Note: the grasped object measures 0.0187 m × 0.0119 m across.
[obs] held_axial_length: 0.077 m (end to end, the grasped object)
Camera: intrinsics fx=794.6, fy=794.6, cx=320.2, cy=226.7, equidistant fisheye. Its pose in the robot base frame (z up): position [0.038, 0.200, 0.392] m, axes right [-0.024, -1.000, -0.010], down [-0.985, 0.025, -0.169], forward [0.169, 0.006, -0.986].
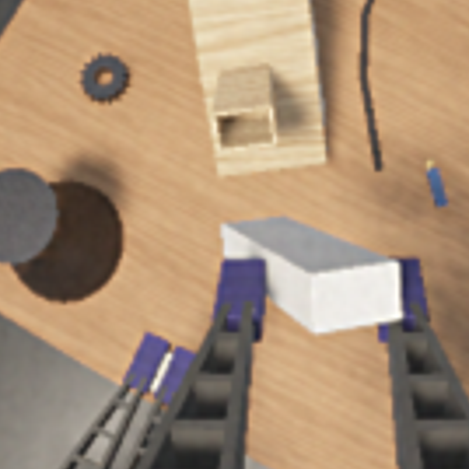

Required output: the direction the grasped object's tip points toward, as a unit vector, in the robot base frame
[0.30, 0.34, -0.89]
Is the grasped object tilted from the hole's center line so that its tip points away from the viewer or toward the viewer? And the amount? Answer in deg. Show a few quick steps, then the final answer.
Tip at [254, 239]
50 mm back along its center line: [312, 272]
If it were straight, that would be at [254, 343]
The difference has a component of 61.0 px toward the viewer
At about 3.56 px/mm, that's 61.0 / 3.56 = 17.1 mm
Its rear end leans asin(17.1 / 50) = 20° that way, so its tip points away from the viewer
=> away, 20°
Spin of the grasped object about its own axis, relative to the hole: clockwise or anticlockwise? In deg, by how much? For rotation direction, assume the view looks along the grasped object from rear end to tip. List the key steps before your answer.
Across its tip, its midline runs from [253, 219] to [256, 259]
Matched to the hole, that would run from [251, 219] to [258, 259]
So it's rolled about 6° clockwise
=> clockwise, 6°
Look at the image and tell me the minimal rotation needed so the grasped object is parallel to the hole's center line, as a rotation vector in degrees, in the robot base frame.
[-13, -19, -11]
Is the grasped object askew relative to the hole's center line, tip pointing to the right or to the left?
left
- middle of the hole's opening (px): [244, 129]
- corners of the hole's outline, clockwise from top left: [215, 116], [268, 109], [273, 142], [220, 149]
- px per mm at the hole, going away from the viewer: 2.4
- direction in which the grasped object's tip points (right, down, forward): [-0.34, -0.13, 0.93]
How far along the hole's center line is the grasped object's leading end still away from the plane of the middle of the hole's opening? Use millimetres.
Unclear from this far: about 65 to 98 mm. A closer look would settle it.
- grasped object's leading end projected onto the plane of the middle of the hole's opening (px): [255, 124]
